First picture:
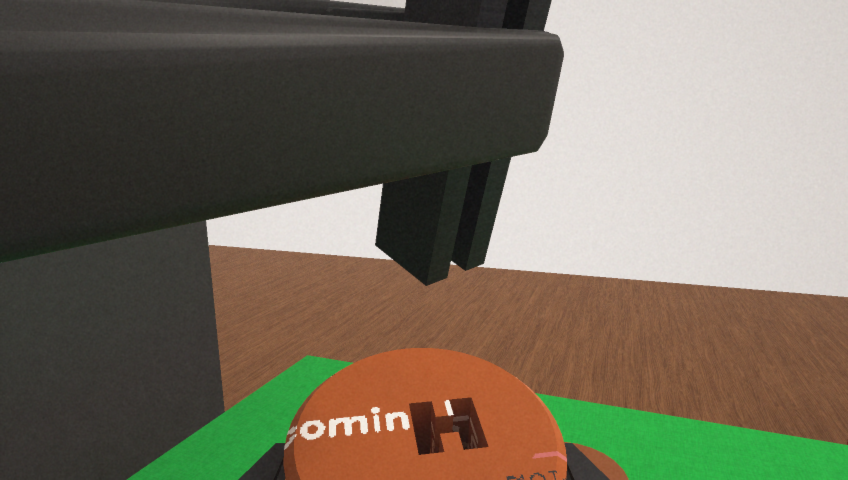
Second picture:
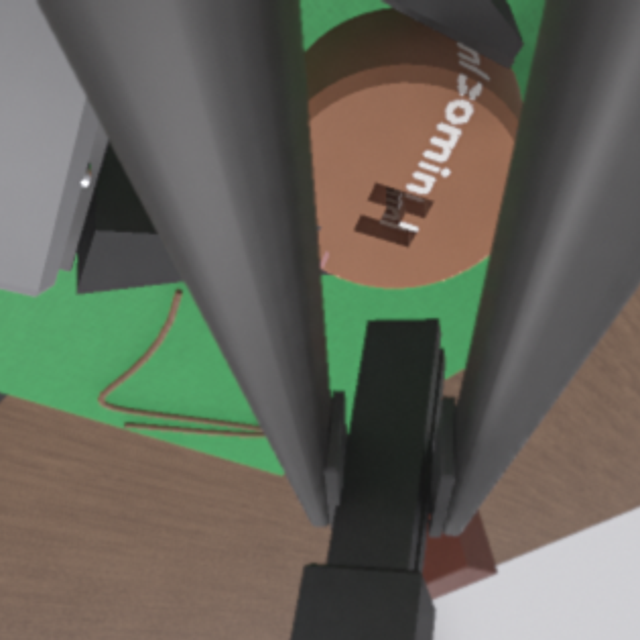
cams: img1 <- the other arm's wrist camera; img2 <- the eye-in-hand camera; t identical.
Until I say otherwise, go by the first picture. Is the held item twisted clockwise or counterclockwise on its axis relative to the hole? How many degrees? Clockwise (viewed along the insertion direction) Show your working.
Across its leading end, its midline runs from [405, 236] to [456, 274]
Matched to the hole, that would run from [423, 234] to [436, 277]
So it's rolled about 32° counterclockwise
Answer: counterclockwise, 32°

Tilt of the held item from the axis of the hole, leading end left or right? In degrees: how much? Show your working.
Leading end at [429, 254]
30 mm back along its center line: [460, 91]
If it were straight, that would be at [435, 86]
The difference has a component of 25.9 px right
At about 6.39 px/mm, that's 25.9 / 6.39 = 4.1 mm
Its tail end leans asin(4.1 / 30) = 8° that way, so its leading end points left
Answer: left, 8°

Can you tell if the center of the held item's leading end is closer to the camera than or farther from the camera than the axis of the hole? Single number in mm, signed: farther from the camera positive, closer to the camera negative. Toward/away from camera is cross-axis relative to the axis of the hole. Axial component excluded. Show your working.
The first picture: leading end at [429, 254], hole at [446, 424]
The second picture: leading end at [408, 341], hole at [392, 216]
Let g be the gap along the axis, d the offset away from the first picture's camera, and s the offset to the right in the first picture
s ≈ -5.0 mm
In the first picture it looks 29.0 mm out along the axis: 0.71 g + 0.71 d + 0.02 s = 29.0
In the second picture it looks 2.5 mm across the axis (right is positive): 0.8 d - 0.6 s = 2.5
Solving: g = 41.6 mm, d = -0.6 mm
Answer: -0.6

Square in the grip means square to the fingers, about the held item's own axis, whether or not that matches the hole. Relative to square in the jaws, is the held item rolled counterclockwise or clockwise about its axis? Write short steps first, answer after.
Across its leading end, its midline runs from [405, 236] to [456, 274]
Square in the fingers, that would run from [411, 235] to [450, 276]
So it's rolled about 12° counterclockwise
Answer: counterclockwise

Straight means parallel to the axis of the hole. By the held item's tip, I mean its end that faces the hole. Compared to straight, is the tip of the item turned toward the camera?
No

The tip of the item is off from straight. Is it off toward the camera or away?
away
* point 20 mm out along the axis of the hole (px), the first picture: [451, 350]
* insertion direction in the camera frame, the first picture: [-0.03, 0.90, 0.43]
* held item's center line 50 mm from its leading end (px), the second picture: [375, 572]
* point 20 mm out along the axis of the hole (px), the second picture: [394, 279]
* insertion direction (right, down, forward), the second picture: [0.01, -0.88, 0.47]
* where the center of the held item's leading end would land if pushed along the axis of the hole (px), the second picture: [403, 200]
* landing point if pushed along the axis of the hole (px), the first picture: [423, 425]
